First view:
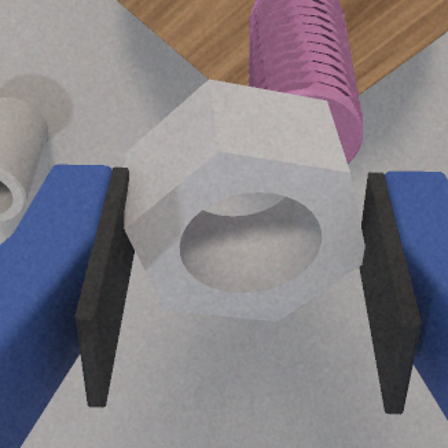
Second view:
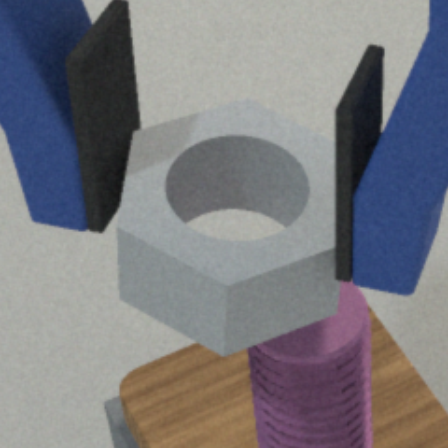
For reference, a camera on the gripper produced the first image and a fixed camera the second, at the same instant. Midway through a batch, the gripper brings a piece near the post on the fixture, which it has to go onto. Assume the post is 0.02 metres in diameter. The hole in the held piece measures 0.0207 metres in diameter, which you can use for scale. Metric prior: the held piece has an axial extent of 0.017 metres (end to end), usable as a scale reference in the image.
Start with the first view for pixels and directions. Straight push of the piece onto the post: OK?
Not yet. Tilt the piece's tail end 7° to the left, pivoting on its leading end. Move the piece 0.0113 m to the right and 0.0011 m further from the camera. Then slide it straight on.
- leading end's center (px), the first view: (238, 169)
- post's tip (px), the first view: (306, 139)
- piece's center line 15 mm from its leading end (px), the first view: (249, 235)
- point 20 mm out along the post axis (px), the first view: (313, 221)
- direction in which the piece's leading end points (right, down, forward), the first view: [-0.10, -0.65, 0.75]
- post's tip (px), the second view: (307, 311)
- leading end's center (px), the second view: (234, 260)
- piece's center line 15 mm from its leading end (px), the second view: (237, 195)
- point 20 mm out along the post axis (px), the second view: (301, 225)
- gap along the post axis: 0.0087 m
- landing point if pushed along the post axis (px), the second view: (238, 296)
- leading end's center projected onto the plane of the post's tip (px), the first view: (239, 136)
